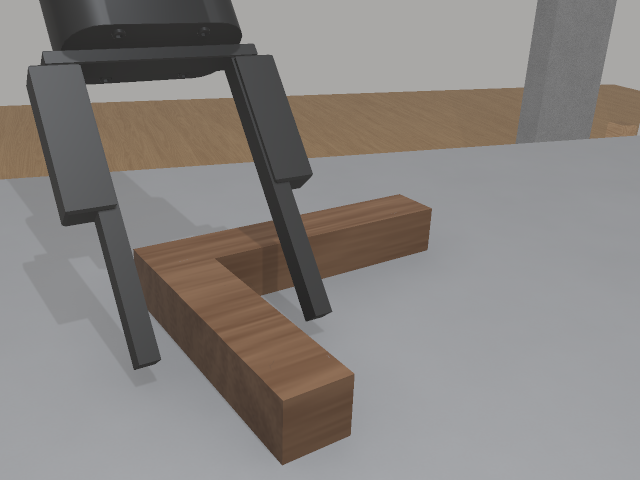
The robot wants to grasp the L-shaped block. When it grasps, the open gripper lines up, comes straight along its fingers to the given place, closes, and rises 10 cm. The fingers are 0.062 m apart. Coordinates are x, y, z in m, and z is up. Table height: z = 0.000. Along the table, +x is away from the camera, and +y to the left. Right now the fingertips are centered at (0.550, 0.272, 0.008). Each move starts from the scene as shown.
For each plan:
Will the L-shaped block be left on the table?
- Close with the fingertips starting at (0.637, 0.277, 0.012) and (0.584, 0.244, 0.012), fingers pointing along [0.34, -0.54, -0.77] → No
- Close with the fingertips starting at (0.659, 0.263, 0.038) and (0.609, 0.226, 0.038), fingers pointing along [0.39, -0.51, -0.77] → Yes
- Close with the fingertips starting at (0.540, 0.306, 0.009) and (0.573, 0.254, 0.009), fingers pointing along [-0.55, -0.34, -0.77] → No
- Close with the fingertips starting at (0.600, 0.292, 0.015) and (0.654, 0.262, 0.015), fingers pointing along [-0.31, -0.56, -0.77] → Yes
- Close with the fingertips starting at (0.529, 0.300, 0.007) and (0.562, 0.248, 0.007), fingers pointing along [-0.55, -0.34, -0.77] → No
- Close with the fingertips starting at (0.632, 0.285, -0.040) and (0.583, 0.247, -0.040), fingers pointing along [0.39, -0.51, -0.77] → Yes
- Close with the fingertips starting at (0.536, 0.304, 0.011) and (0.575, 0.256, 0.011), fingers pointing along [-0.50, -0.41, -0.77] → No
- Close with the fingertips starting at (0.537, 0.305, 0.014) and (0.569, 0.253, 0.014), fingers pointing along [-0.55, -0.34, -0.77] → No
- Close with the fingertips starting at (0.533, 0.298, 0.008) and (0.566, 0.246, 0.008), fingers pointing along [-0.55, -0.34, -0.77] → No
